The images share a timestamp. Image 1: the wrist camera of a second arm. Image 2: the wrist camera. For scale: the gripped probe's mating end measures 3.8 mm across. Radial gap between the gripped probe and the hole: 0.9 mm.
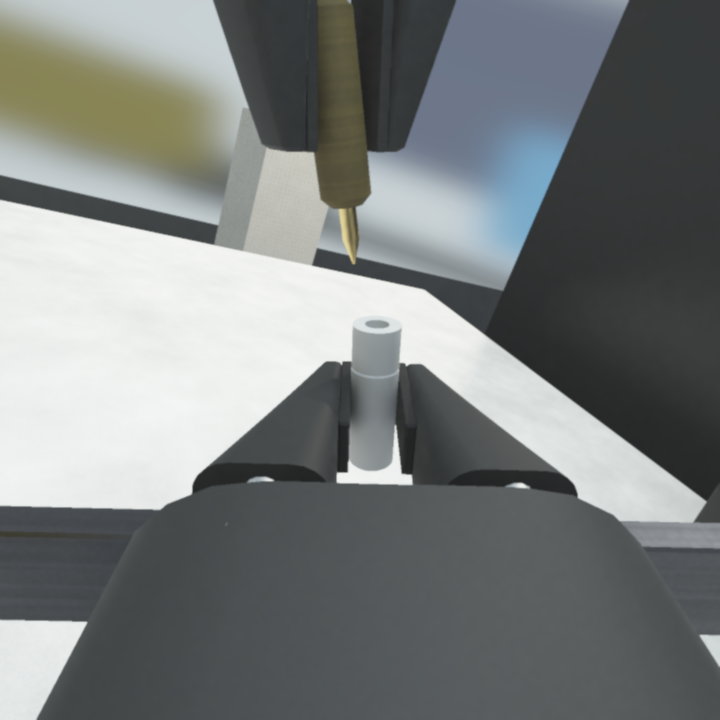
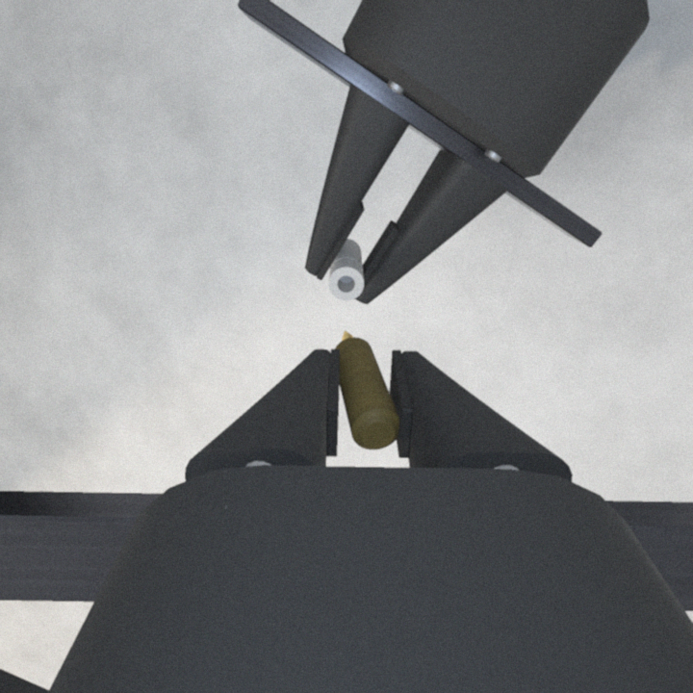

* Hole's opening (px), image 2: (346, 284)
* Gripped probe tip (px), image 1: (354, 263)
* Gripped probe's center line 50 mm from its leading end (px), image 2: (376, 430)
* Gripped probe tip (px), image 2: (345, 331)
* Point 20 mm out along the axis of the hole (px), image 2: (345, 307)
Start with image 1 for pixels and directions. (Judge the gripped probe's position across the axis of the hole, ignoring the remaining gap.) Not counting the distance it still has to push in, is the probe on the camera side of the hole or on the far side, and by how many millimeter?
On the far side, 9.7 mm.
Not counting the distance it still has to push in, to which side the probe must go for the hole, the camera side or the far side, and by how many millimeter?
To the camera side, 9.7 mm.
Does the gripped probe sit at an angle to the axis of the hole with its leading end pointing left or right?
Right
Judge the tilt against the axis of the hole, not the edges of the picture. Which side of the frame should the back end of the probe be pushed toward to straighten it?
Right
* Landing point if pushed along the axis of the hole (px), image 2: (345, 317)
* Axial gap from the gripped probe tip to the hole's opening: 11.2 mm
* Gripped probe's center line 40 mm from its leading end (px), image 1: (330, 68)
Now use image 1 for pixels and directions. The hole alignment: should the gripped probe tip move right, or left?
Right
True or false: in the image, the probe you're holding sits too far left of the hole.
True
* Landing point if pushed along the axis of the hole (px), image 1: (352, 309)
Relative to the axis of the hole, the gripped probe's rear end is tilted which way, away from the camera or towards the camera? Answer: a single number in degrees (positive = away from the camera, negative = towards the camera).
-3
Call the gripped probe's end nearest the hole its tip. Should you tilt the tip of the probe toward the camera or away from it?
toward
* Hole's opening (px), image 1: (377, 324)
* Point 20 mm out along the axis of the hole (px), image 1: (381, 234)
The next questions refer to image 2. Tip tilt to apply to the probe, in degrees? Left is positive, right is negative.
-8°
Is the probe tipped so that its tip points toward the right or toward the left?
Its tip points toward the left.
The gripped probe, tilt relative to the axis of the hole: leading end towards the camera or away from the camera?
Towards
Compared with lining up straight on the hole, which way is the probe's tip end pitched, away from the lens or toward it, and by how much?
Toward the lens, 2°
